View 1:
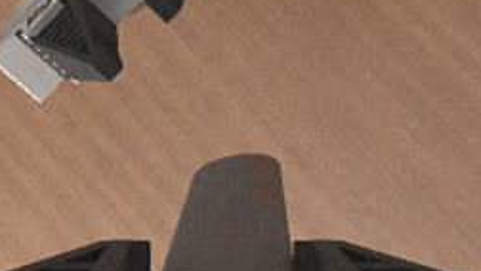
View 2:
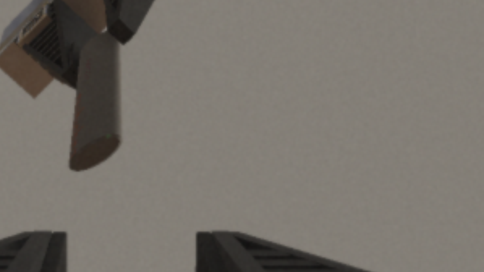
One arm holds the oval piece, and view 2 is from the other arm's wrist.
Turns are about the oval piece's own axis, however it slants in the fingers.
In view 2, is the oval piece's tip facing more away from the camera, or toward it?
Toward
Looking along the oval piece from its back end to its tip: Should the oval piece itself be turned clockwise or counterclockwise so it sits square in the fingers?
Clockwise
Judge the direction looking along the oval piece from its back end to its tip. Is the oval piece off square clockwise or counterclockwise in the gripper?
Counterclockwise
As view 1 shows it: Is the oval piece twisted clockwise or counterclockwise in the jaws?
Counterclockwise
